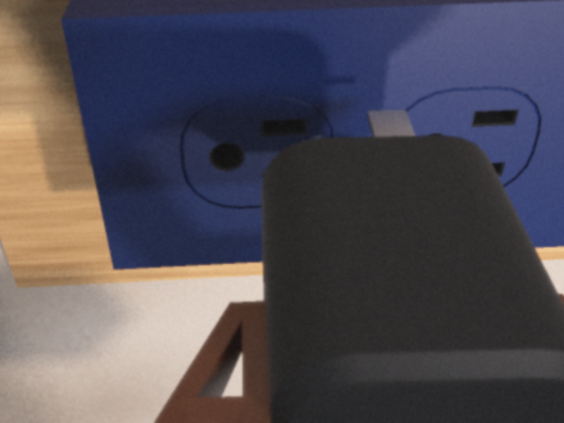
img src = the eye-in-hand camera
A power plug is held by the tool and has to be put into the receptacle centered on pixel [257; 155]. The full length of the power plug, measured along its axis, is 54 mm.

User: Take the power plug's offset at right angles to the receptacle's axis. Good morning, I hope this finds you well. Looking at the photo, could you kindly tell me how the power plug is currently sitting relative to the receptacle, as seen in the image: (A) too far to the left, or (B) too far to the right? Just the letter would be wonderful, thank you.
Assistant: B

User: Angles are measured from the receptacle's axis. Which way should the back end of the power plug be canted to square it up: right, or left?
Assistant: It should be canted right.

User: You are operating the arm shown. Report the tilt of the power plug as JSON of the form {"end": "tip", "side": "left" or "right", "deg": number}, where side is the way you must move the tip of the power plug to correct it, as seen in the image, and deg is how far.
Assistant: {"end": "tip", "side": "left", "deg": 2}

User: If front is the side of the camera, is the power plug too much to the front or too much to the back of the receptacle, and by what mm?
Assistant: Too much to the front, 7 mm.

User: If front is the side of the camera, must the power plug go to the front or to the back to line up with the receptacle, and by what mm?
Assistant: To the back, 7 mm.
